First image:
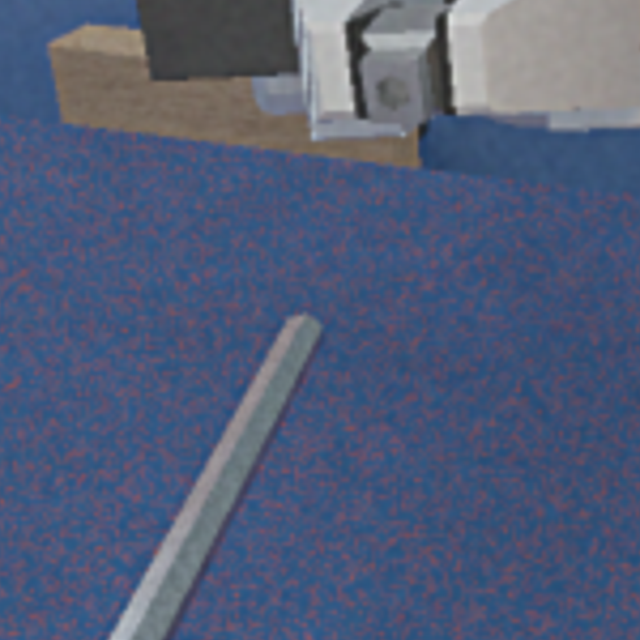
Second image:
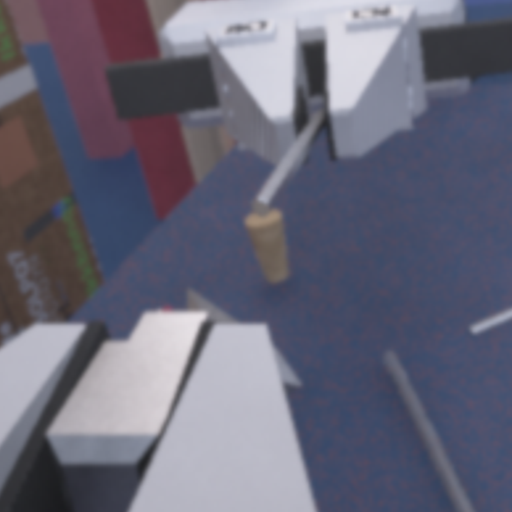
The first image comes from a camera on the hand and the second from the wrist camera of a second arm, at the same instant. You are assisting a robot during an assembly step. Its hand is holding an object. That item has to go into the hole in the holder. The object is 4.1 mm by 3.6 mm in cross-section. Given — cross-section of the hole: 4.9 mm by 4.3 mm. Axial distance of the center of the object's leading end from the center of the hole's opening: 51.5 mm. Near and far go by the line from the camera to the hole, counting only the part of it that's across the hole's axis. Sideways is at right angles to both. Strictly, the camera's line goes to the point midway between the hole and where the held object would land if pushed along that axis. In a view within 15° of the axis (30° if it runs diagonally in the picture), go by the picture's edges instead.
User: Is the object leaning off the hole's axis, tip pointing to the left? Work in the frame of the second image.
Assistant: yes

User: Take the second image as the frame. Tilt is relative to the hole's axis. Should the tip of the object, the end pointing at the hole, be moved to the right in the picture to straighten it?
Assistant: Yes

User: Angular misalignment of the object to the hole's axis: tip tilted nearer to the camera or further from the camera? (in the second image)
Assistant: nearer

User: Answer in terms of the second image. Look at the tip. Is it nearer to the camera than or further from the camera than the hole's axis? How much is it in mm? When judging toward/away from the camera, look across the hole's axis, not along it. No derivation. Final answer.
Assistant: further, 7.2 mm

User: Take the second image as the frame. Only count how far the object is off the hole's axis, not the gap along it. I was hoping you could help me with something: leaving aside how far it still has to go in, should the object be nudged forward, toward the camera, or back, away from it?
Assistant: forward

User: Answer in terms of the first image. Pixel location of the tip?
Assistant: (306,329)

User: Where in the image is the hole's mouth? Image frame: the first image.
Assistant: (392,92)

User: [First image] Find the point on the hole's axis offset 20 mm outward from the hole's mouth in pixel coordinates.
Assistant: (355,147)

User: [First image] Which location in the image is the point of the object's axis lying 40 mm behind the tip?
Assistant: (152,620)

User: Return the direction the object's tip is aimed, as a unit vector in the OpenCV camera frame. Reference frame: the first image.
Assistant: [0.14, -0.61, 0.78]

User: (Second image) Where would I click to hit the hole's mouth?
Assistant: (181,341)

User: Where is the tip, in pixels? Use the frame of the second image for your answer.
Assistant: (261,208)

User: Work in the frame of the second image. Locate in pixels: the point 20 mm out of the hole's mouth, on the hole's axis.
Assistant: (222,259)

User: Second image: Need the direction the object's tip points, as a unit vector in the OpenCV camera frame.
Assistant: [-0.03, 0.35, -0.93]

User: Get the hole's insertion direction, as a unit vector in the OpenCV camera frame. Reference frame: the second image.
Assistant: [0.00, 0.43, -0.90]

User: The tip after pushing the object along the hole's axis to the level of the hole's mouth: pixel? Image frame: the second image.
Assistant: (177,388)

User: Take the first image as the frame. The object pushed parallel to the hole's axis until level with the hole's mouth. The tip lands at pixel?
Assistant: (411,146)

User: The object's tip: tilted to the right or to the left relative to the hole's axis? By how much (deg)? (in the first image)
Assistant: right, 2°

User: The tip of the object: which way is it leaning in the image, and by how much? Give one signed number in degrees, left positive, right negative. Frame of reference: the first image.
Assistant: -2°
